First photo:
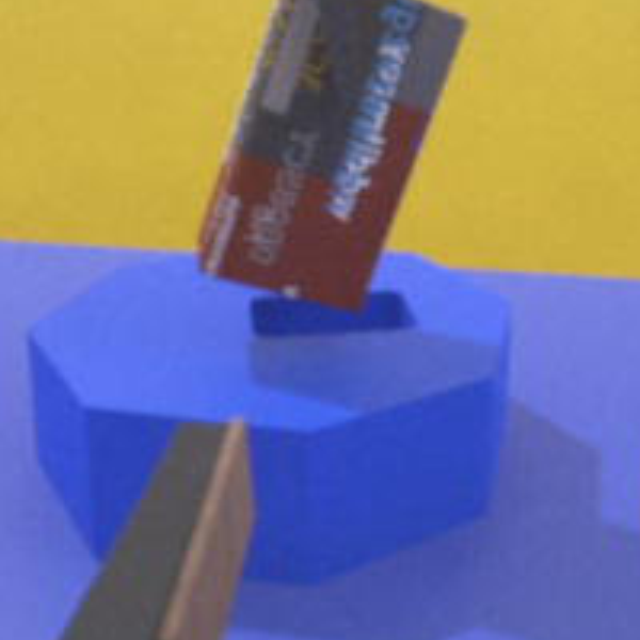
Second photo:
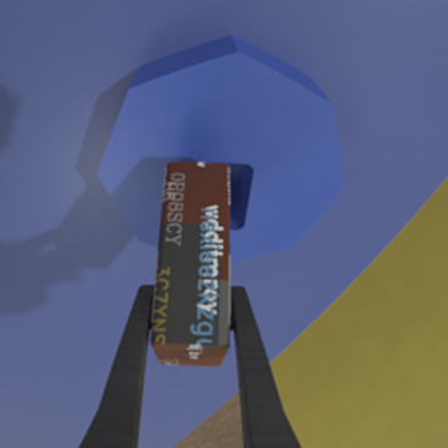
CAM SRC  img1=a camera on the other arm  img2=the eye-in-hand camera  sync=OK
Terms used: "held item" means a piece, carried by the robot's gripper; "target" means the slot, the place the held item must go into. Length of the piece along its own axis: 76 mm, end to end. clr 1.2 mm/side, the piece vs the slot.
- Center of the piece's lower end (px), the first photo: (276, 275)
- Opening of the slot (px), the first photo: (331, 312)
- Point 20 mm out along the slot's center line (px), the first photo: (332, 242)
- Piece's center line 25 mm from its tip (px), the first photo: (309, 184)
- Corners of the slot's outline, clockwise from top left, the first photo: (248, 297), (400, 289), (421, 328), (252, 339)
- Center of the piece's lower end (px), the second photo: (197, 190)
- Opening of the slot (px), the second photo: (221, 198)
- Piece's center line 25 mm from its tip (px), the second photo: (195, 237)
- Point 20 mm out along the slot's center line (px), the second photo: (223, 222)
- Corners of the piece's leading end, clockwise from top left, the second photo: (166, 161), (228, 163), (222, 214), (171, 212)
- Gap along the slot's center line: 16.2 mm
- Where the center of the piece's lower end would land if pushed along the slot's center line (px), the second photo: (197, 171)
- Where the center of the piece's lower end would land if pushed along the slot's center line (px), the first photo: (277, 335)
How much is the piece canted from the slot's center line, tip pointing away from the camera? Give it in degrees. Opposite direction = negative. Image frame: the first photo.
-1
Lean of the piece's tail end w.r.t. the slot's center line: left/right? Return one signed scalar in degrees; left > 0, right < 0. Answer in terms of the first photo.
-19
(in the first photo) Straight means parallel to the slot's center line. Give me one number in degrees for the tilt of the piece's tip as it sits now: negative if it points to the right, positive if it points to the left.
+19°
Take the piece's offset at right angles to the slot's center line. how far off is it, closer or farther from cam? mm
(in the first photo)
closer, 14.8 mm
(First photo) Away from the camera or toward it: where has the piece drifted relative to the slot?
Toward it
